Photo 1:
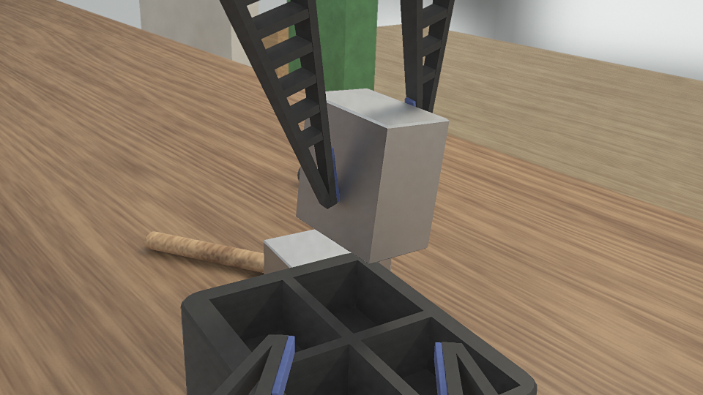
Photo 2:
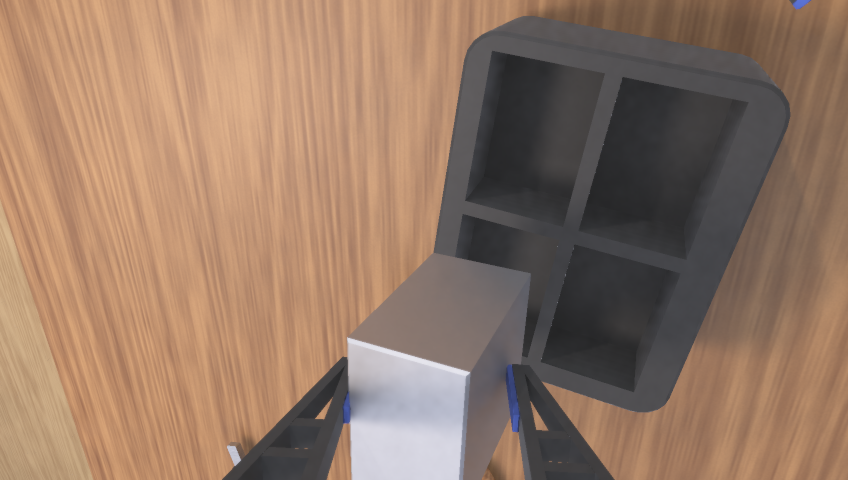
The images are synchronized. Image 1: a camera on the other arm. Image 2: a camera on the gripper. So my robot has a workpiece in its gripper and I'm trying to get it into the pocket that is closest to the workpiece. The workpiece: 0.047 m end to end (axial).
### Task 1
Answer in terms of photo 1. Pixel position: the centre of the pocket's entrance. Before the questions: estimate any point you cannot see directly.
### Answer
(355, 293)

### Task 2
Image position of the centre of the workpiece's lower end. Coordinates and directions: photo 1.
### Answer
(360, 233)

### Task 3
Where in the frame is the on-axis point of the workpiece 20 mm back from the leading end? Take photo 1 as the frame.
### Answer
(366, 181)

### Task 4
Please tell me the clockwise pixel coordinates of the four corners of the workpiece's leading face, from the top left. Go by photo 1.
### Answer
(298, 218), (352, 207), (424, 248), (369, 264)

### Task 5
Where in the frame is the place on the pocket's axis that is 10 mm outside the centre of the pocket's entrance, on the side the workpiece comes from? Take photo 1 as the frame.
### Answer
(356, 269)

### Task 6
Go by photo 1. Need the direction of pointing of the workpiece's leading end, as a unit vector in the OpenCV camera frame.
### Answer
[-0.11, 0.92, 0.37]

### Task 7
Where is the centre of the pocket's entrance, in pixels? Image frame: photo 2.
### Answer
(496, 288)

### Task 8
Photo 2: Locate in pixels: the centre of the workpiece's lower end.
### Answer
(476, 328)

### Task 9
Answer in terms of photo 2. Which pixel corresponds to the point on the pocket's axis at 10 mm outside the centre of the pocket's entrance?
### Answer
(488, 304)

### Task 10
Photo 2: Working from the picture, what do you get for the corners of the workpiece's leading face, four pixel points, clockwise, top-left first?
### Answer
(436, 254), (529, 274), (515, 399), (431, 375)

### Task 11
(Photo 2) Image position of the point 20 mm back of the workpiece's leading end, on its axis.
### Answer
(450, 367)

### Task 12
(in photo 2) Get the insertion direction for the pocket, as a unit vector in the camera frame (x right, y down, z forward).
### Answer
[0.34, -0.41, 0.85]

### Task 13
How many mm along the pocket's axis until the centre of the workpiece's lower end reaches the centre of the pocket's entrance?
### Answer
25.7 mm

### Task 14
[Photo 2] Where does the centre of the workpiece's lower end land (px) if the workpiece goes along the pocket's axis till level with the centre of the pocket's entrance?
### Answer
(497, 284)

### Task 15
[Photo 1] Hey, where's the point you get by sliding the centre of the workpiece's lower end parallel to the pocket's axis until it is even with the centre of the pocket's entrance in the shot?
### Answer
(357, 295)

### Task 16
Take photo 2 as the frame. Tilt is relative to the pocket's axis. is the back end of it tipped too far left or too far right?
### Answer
left

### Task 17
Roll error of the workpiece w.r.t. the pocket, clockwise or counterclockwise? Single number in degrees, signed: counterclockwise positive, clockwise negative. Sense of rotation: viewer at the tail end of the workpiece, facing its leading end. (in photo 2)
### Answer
+7.1

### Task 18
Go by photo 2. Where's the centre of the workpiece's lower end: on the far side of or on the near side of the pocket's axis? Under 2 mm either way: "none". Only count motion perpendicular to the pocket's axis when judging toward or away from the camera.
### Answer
none

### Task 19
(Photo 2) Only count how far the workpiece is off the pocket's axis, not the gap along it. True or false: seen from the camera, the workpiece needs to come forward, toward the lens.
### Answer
False

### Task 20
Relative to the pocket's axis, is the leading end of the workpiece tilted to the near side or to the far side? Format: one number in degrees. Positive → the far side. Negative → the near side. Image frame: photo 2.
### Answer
+0.7

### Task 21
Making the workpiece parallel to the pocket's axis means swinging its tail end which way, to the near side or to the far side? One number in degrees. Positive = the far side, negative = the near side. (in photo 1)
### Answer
-1.1

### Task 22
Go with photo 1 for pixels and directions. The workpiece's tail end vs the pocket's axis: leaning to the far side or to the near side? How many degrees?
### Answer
1.1 deg to the far side
